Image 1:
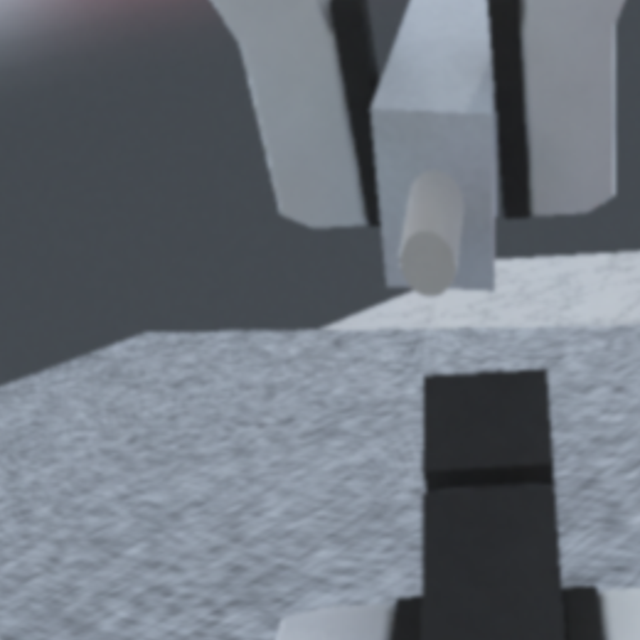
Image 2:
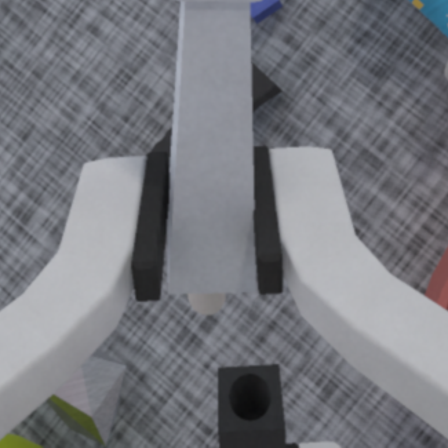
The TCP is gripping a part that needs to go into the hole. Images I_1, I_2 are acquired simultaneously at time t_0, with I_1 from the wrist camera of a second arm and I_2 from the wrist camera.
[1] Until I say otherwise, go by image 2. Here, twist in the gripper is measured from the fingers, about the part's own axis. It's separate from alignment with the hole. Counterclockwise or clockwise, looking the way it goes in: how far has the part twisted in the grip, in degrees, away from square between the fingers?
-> counterclockwise, 3 degrees

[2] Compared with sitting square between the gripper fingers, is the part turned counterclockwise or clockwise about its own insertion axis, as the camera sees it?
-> Counterclockwise

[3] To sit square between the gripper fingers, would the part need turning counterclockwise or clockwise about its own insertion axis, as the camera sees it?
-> Clockwise

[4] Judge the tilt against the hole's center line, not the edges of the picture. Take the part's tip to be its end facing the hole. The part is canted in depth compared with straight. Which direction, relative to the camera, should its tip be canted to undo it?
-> Away from the camera

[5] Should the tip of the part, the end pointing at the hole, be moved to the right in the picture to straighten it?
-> Yes

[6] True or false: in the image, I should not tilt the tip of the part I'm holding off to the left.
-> True

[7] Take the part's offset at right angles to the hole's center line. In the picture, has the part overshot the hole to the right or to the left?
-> It has overshot to the left.

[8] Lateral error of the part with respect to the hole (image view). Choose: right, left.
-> Left

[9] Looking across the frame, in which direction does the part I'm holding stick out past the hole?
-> To the left.

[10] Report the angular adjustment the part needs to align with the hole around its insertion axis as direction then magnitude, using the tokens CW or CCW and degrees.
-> CW 3
